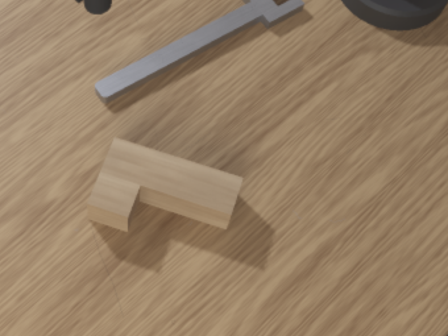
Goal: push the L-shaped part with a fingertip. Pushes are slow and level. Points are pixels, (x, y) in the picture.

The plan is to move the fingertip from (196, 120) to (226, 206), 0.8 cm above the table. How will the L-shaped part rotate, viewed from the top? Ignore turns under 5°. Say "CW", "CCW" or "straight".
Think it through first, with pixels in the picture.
In the picture, it goes mostly down.
The center of mass is at (158, 187).
The push's line passes right of the center of mass.
Pushing down, right of the center of mass, turns it clockwise.
Answer: CW
